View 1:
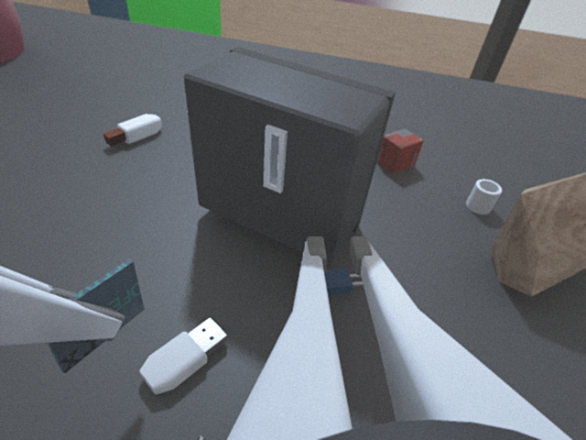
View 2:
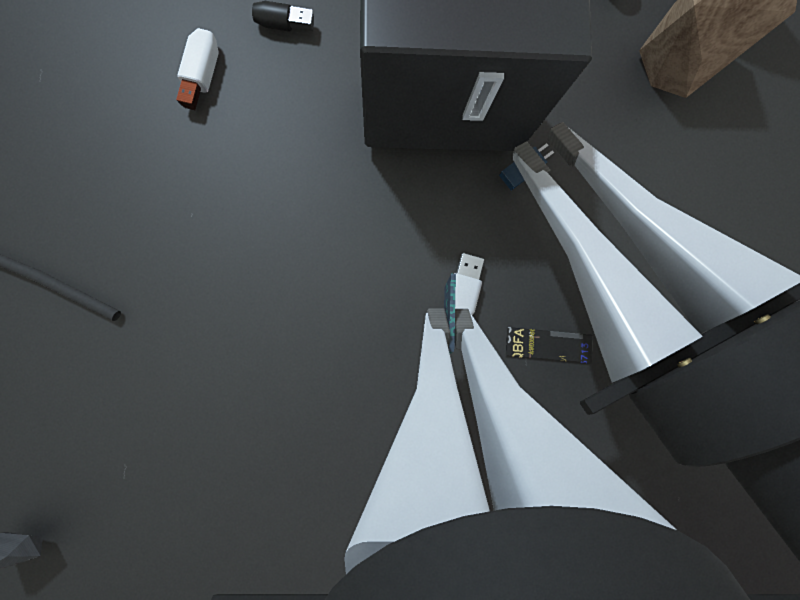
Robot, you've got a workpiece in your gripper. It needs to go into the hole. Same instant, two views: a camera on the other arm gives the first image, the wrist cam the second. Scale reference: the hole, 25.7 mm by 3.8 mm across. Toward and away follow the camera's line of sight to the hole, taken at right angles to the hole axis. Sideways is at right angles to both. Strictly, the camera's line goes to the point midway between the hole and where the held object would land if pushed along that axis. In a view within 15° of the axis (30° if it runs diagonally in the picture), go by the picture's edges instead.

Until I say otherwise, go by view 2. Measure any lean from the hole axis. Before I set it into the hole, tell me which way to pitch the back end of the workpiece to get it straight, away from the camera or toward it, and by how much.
Away from the camera by 6°

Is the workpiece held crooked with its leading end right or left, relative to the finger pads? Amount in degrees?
Right, 3°

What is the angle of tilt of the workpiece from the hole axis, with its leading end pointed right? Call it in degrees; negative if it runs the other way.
2

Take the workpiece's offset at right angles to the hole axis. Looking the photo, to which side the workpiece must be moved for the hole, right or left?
Right

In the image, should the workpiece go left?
No

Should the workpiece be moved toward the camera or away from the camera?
toward the camera
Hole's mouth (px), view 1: [273, 161]
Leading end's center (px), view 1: [137, 285]
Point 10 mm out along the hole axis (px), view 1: [261, 172]
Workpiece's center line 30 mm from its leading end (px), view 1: [57, 344]
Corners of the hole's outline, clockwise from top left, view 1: [270, 134], [278, 137], [275, 186], [268, 183]
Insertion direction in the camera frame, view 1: [0.48, -0.58, 0.66]
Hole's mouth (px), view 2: [481, 101]
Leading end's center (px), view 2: [449, 280]
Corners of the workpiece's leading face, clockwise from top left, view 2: [450, 273], [456, 273], [449, 286], [444, 286]
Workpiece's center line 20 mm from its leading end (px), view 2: [448, 325]
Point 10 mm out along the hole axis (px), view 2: [481, 123]
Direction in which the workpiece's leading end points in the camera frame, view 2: [0.05, -0.98, 0.19]
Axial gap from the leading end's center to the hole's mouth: 74 mm
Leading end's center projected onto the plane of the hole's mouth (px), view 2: [448, 119]
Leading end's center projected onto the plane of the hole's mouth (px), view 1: [251, 181]
